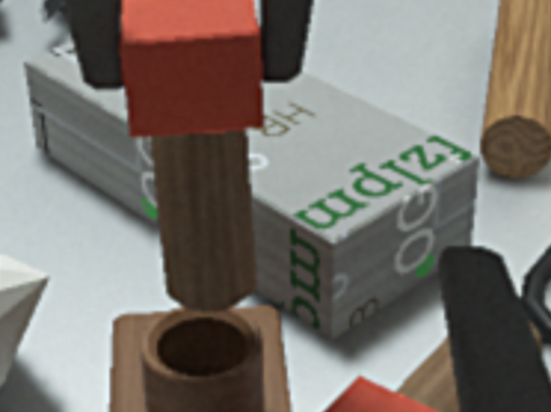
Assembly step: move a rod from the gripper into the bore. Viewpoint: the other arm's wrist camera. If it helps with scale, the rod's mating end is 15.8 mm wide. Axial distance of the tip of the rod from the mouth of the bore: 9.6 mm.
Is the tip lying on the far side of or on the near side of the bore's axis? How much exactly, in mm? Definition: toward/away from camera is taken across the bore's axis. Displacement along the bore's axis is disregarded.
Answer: 0.7 mm to the far side

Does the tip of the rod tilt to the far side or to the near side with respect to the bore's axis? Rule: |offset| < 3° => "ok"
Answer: Near side

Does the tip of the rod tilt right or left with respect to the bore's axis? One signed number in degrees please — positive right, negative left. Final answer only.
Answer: +1.4

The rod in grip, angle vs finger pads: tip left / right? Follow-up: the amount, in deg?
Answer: 2.0° right

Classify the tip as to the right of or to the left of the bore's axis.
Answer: Right

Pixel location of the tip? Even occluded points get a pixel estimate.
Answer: [212, 294]

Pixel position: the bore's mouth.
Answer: [201, 340]

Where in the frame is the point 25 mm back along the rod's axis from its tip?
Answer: [201, 163]

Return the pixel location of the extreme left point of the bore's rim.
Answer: [155, 343]

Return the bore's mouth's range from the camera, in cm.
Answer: 22.8 cm

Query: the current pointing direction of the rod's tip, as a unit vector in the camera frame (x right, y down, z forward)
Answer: [0.07, 0.87, 0.49]

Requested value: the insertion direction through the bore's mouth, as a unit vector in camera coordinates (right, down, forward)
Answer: [0.04, 0.81, 0.59]

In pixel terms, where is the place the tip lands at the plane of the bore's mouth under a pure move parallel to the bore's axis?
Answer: [214, 336]
